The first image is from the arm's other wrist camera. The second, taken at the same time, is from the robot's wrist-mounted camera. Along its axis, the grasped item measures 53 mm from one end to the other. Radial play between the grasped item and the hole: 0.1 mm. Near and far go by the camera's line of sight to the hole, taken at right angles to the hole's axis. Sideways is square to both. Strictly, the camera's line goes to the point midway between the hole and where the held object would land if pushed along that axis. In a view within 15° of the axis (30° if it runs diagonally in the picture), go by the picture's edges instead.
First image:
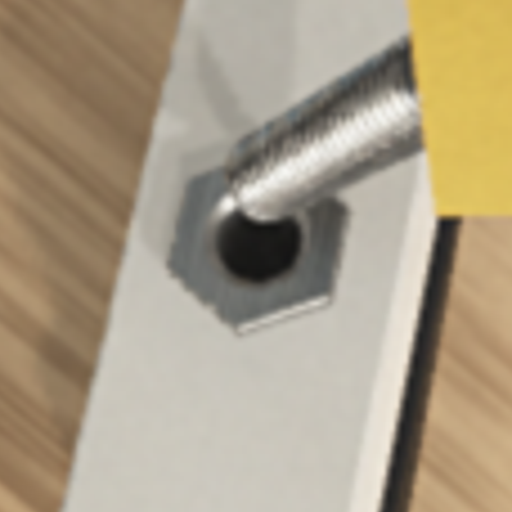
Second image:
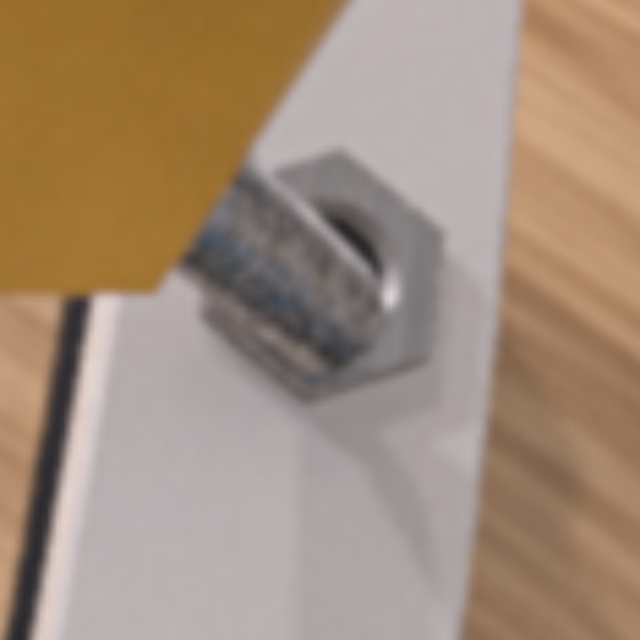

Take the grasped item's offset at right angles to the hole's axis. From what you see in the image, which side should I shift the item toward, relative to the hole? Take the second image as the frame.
The right
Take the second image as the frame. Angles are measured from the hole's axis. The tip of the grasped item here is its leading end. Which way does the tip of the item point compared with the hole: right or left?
Right
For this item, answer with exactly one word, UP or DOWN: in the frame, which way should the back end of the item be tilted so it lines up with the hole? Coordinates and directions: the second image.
DOWN
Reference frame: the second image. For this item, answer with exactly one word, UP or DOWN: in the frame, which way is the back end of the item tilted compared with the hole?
UP
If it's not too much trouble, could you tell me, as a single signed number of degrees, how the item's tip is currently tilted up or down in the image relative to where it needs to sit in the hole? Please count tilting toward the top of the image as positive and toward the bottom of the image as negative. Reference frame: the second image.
-3.5°
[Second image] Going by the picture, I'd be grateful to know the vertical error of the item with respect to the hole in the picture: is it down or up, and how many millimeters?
Down, 5.6 mm
